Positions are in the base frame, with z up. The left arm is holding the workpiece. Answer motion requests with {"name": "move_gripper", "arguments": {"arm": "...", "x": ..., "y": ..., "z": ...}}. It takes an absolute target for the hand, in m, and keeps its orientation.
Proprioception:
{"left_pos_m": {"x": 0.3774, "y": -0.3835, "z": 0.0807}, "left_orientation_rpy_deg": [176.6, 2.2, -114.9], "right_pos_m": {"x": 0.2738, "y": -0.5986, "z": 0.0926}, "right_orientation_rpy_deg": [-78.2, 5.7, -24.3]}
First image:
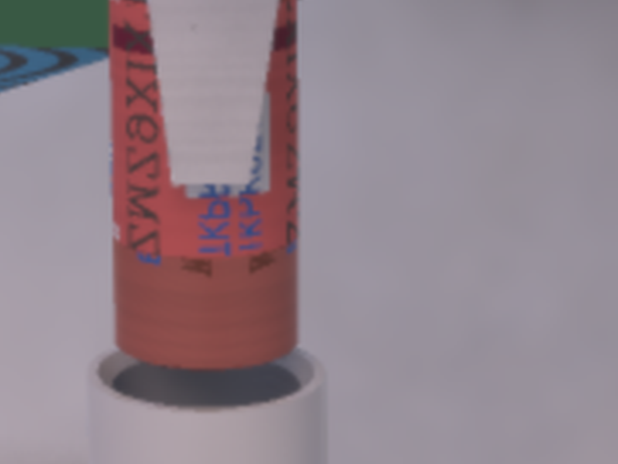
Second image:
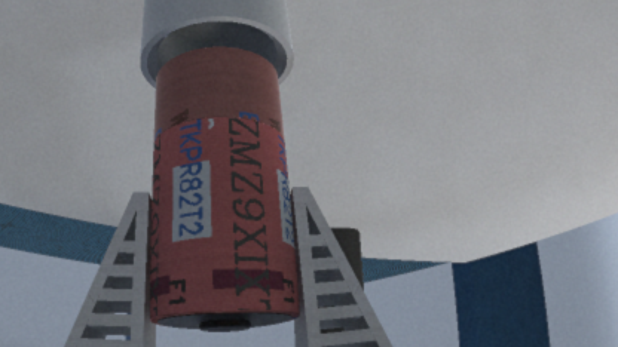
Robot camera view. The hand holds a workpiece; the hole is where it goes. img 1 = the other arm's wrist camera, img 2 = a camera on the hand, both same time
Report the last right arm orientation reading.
[-78.2, 5.7, -24.3]
